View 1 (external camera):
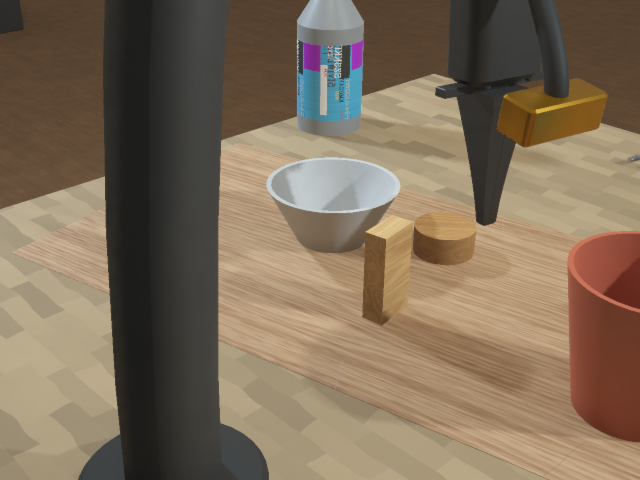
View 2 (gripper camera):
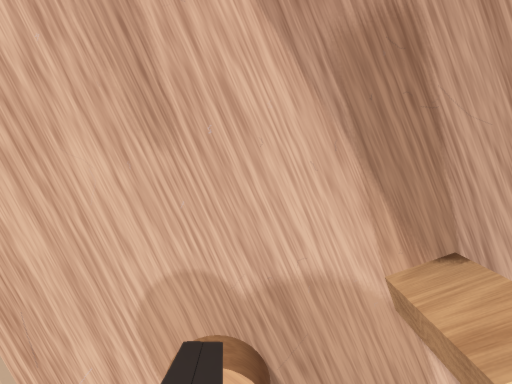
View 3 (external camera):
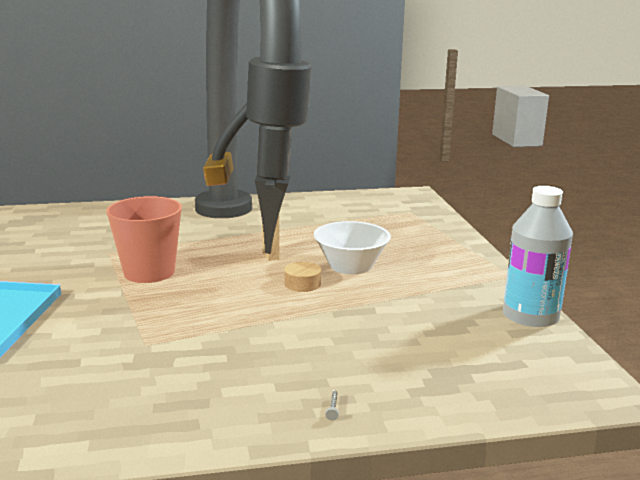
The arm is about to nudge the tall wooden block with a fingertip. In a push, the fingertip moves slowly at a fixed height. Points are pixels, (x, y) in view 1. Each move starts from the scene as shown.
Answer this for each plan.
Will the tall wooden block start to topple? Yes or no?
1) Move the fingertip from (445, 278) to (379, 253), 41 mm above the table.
Yes
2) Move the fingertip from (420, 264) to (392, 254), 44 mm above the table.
Yes
